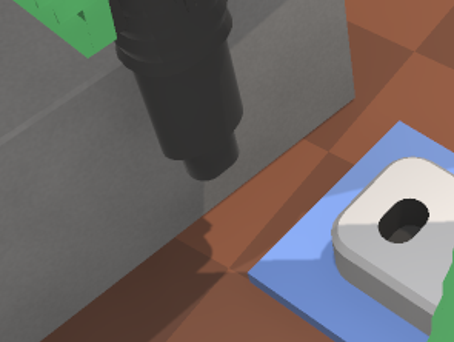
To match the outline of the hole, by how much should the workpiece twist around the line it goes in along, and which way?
Anticlockwise, 4°.

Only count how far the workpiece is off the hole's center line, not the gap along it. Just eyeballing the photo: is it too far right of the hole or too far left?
It's too far left.

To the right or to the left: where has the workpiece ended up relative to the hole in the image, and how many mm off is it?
To the left, 29 mm

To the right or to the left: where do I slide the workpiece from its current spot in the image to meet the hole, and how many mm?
To the right, 29 mm

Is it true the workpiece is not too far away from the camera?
No
